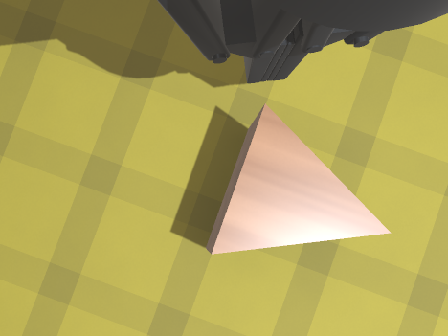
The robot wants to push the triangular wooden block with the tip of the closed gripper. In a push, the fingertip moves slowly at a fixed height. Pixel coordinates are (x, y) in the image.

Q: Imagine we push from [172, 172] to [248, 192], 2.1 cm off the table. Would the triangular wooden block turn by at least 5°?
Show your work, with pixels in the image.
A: In the image, it goes mostly right.
The center of mass is at [276, 199].
The push's line passes through the center of mass.
Pushing right, through the center of mass, slides it with almost no turn.
Answer: No.
